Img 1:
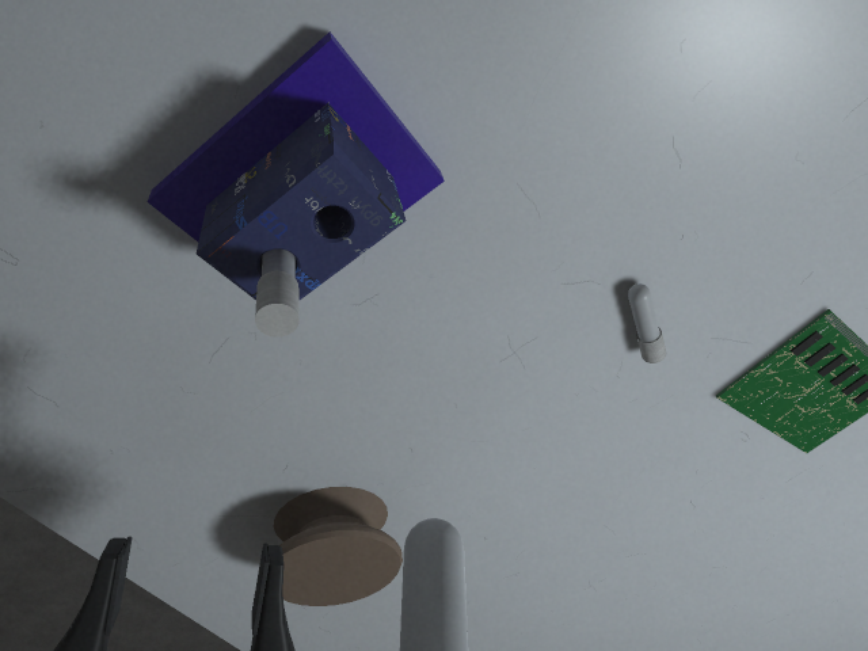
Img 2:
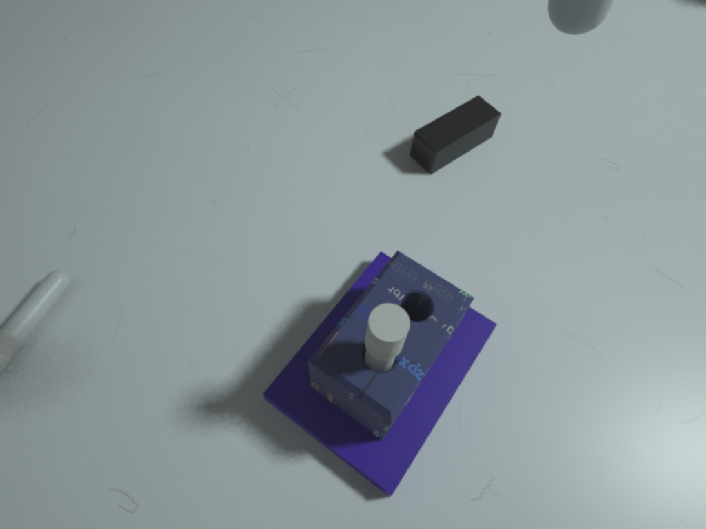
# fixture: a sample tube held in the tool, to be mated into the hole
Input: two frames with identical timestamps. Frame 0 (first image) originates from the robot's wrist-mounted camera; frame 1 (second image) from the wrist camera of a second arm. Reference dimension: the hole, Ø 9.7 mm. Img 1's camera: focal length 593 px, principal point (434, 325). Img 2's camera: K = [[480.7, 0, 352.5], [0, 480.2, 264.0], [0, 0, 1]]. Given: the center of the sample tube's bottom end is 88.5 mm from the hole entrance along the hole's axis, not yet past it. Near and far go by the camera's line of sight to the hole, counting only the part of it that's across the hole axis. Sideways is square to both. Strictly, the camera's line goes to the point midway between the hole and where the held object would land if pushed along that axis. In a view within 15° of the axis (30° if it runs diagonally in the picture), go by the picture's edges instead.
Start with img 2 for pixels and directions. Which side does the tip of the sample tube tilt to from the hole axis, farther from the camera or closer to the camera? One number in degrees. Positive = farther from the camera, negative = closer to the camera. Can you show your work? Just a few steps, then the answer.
If it were straight, the sample tube would be seen about 60° from end-on
It's seen about 53° from end-on
Its tail end leans 60 - 53 = 7° closer to the camera, so its tip points farther from the camera
So: 7

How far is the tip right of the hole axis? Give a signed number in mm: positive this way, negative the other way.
6.9

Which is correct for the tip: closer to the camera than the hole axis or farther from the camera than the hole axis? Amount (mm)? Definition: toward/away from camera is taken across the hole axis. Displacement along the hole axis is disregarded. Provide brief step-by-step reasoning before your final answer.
Img 2: tip at (572, 27), hole at (415, 305)
Img 1: tip at (433, 523), hole at (332, 223)
Let g be the gap along the axis, d the offset away from img 2's camera, and s the offset to the right in img 2
s ≈ 6.9 mm
In img 2 it looks 45.9 mm out along the axis: 0.45 g + 0.89 d - 0.05 s = 45.9
In img 1 it looks 43.6 mm out along the axis: 0.5 g - 0.64 d + 0.59 s = 43.6
Solving: g = 88.4 mm, d = 7.3 mm
So: 7.3 mm farther
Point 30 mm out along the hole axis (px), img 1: (340, 293)
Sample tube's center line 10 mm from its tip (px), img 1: (433, 591)
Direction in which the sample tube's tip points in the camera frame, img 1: [0.00, -0.64, 0.77]
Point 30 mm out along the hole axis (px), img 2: (434, 254)
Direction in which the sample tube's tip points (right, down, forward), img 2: [0.13, 0.44, 0.89]
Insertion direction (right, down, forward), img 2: [-0.04, 0.50, 0.87]
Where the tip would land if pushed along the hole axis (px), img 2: (444, 296)
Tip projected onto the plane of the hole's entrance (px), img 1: (371, 219)
